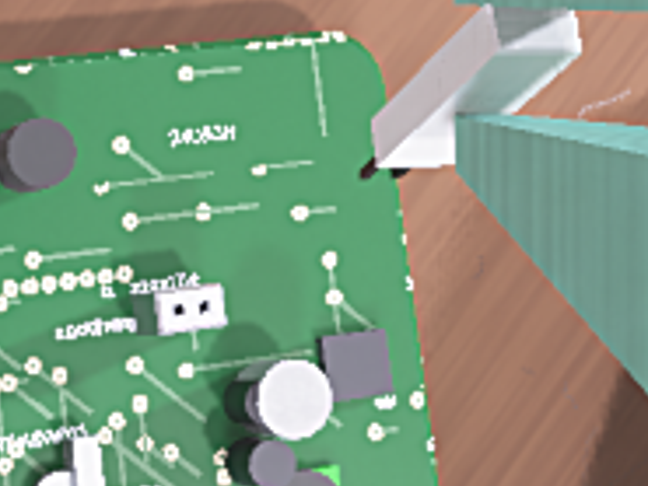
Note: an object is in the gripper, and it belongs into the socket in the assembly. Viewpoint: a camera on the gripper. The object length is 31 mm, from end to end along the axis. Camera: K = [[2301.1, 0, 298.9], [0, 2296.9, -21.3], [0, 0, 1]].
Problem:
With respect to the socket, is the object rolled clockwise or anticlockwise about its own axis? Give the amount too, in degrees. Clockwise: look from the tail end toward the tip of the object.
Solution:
4.7 deg clockwise

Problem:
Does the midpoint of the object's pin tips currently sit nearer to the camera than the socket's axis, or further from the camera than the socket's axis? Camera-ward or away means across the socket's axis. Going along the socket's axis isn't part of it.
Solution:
further

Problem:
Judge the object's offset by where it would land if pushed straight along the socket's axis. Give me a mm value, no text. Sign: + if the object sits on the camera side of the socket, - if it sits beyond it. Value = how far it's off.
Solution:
-1.2

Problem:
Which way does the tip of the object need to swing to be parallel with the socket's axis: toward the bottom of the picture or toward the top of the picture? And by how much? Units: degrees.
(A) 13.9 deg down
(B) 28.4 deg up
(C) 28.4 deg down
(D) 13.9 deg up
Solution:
D

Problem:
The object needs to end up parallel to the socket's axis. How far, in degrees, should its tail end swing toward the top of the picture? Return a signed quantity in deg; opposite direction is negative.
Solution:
-13.9

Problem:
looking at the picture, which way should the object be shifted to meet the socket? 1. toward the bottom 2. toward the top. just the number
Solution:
1

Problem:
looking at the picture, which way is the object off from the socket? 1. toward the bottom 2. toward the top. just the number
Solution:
2

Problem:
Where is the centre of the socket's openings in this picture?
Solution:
(191, 308)

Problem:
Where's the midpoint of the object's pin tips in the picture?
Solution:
(379, 174)

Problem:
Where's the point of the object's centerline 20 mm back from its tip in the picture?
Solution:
(474, 84)

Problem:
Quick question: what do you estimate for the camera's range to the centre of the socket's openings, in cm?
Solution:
21.9 cm

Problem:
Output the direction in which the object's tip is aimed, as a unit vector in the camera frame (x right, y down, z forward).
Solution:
[-0.30, 0.38, 0.87]

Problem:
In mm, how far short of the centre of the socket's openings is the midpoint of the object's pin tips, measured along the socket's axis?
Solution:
47.7 mm

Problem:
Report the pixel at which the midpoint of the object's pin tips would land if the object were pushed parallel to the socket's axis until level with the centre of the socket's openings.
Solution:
(191, 212)

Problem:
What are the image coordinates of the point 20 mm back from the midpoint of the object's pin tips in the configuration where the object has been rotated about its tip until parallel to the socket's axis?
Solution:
(489, 152)
